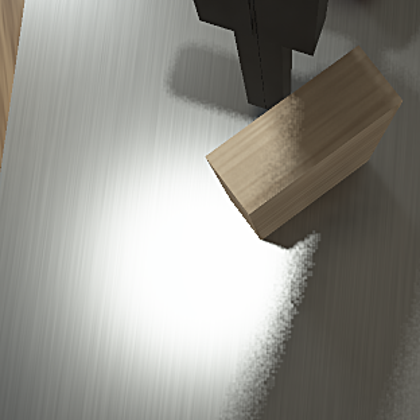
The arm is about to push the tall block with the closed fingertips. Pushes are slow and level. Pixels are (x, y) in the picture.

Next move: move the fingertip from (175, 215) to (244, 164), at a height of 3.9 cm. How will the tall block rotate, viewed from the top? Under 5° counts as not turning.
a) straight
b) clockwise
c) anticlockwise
b
